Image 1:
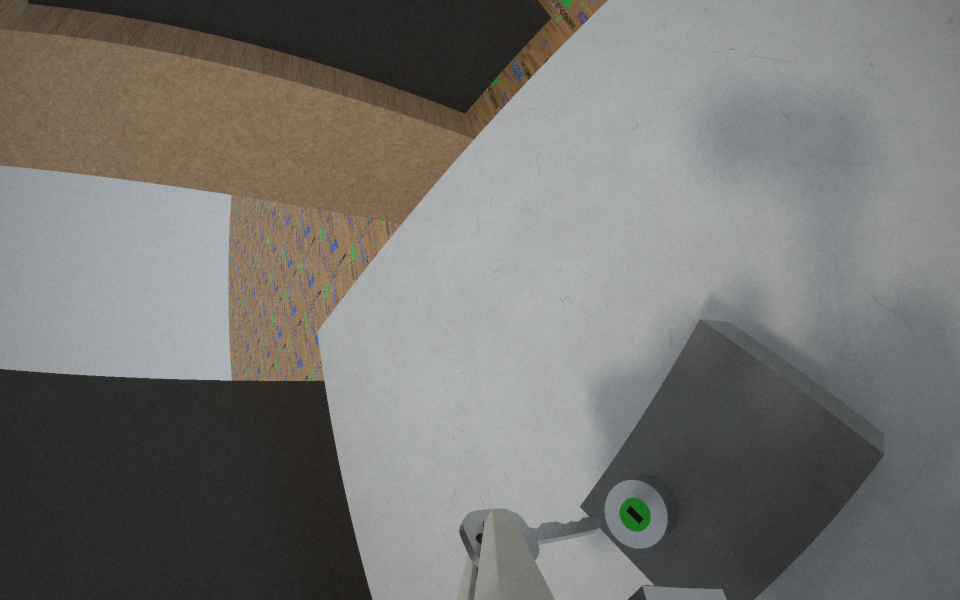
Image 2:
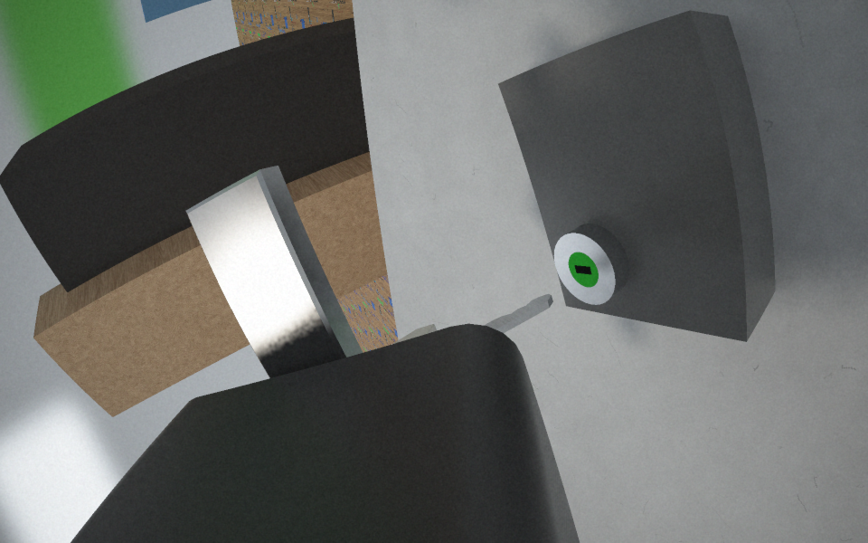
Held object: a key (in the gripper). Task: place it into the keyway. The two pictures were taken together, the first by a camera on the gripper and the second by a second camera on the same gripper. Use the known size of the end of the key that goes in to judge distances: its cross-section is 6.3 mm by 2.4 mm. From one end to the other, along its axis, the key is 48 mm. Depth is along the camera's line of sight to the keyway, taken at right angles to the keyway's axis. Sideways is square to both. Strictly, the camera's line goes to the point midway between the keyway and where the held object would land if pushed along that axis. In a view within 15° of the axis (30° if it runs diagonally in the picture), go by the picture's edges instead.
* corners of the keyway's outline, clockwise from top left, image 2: (574, 265), (590, 266), (592, 274), (576, 272)
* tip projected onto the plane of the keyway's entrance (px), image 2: (573, 281)
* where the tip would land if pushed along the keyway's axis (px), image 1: (616, 513)
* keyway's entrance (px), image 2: (583, 269)
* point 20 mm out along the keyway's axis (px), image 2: (540, 299)
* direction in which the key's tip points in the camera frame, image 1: [0.85, 0.15, 0.50]
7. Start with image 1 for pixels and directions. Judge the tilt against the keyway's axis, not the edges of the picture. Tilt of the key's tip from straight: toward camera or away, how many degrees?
Toward, 5°
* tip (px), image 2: (550, 297)
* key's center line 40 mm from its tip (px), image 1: (492, 540)
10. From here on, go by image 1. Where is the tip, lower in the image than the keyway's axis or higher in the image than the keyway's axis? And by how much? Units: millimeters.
higher, 3.6 mm
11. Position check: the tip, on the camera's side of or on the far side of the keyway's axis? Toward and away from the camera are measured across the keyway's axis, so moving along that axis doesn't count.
far side
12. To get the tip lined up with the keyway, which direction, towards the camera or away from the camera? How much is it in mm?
towards, 6.3 mm
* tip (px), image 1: (597, 522)
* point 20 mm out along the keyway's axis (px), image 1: (600, 533)
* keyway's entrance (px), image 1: (634, 514)
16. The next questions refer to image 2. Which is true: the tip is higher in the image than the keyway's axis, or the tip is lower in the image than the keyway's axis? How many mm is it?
lower, 1.3 mm
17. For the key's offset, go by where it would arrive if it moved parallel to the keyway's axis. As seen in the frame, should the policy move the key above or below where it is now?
Above
